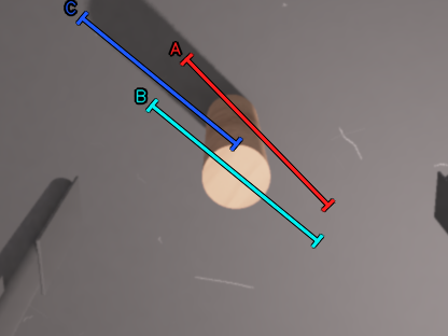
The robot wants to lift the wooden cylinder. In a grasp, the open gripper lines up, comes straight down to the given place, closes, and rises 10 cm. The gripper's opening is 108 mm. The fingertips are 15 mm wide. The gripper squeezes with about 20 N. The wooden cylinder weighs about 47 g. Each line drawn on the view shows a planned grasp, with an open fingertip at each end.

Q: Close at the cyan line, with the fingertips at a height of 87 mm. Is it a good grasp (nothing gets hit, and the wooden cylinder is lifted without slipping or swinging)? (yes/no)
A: yes
